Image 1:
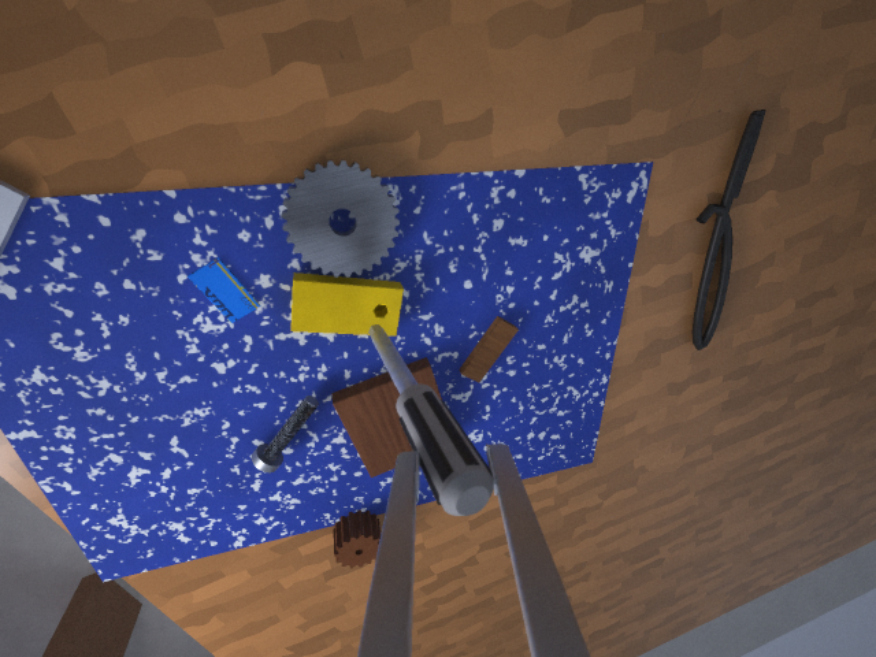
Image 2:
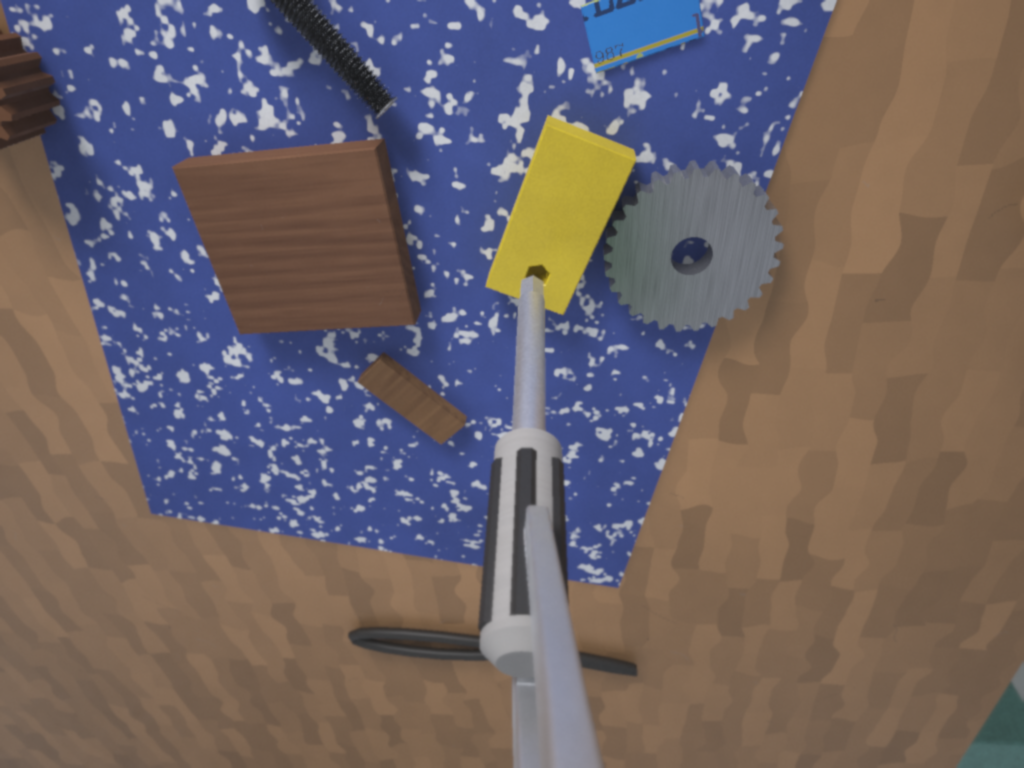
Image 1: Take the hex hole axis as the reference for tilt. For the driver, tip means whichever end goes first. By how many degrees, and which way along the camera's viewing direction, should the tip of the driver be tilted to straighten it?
2° toward the camera

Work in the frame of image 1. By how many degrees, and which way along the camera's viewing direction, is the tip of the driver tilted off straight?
2° away from the camera

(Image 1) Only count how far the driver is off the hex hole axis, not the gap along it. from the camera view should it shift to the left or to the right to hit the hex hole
to the right

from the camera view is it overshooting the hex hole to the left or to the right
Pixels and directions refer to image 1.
to the left

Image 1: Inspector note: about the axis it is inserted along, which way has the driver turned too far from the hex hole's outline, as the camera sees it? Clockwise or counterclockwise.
counterclockwise

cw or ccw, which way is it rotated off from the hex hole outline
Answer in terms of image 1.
ccw

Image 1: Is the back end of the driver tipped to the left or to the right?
right

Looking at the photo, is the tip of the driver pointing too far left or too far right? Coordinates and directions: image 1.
It's pointing too far left.
